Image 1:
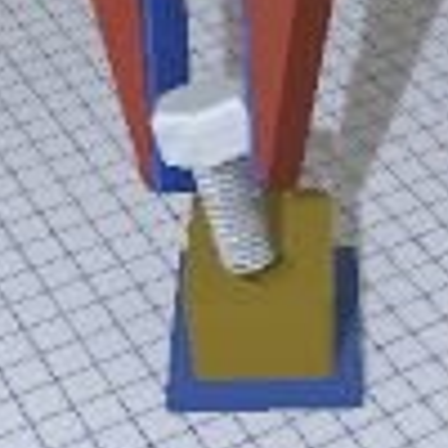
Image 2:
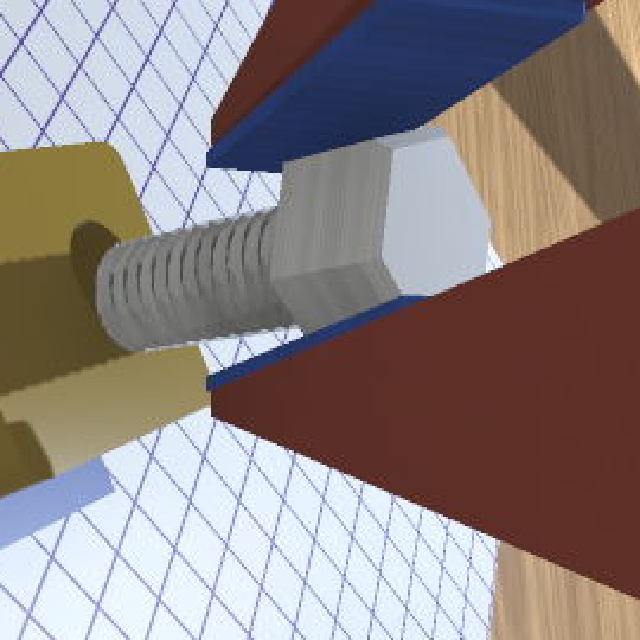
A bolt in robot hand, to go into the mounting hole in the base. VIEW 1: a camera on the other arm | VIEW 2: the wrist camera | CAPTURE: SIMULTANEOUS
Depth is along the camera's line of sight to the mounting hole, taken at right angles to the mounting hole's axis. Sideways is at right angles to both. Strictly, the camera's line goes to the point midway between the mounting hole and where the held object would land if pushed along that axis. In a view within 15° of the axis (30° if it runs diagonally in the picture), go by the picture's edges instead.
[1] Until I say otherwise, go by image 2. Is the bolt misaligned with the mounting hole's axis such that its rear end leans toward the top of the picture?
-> no
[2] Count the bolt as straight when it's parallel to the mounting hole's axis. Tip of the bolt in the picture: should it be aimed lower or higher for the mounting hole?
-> lower
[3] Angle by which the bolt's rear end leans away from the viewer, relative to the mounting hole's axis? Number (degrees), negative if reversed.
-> -13.0
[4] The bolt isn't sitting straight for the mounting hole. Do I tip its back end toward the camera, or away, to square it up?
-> Away
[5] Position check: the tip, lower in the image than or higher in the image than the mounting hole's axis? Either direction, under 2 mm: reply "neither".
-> lower
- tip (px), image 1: x=249, y=258
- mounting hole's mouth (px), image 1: x=265, y=265
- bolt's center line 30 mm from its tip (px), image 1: x=208, y=129
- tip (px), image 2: x=131, y=297
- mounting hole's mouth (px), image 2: x=107, y=274
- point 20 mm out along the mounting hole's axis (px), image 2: x=263, y=196
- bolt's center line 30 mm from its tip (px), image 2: x=369, y=251
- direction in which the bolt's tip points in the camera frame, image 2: [-0.71, 0.00, 0.71]
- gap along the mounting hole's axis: 1.7 mm
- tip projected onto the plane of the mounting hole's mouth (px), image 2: x=118, y=303
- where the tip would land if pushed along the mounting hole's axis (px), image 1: x=250, y=264
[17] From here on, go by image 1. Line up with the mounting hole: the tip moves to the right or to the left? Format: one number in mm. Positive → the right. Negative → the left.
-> +3.3
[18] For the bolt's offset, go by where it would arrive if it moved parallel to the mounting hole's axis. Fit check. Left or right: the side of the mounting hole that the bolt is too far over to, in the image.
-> Left
